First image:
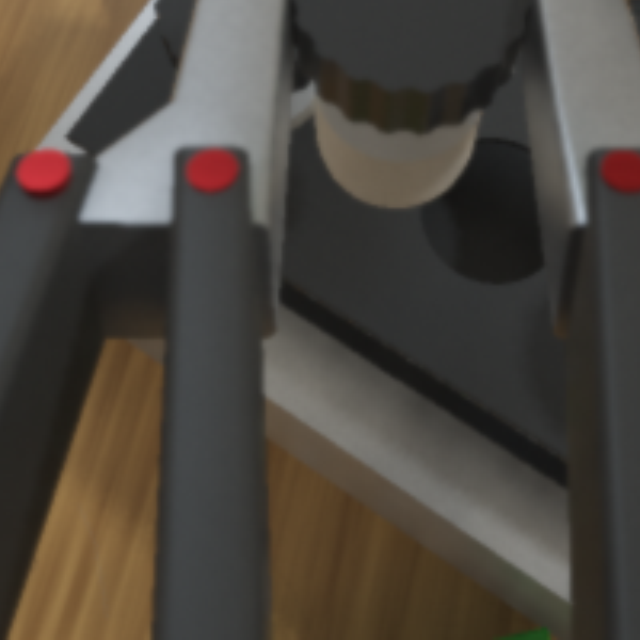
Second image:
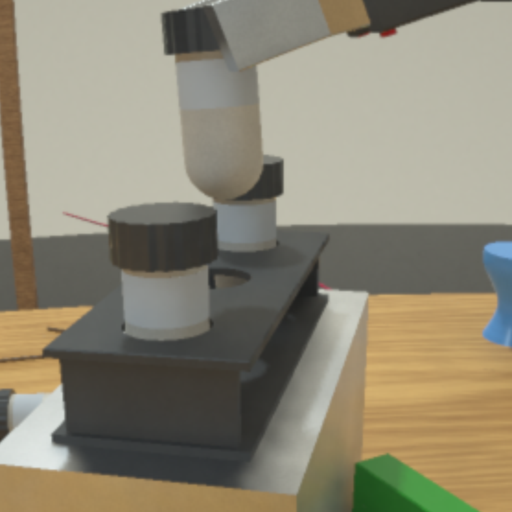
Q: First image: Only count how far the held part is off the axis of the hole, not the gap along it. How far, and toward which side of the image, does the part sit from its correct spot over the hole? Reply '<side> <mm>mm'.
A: left 16.0mm
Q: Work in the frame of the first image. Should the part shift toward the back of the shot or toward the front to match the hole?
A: Toward the back
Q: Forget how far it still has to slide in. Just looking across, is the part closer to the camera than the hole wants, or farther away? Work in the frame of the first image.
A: closer
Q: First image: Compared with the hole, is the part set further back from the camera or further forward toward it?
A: Further forward
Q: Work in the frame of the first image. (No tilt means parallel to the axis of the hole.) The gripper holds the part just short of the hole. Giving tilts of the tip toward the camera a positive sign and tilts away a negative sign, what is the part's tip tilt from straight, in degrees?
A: +2°
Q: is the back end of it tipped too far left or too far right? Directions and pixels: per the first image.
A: right
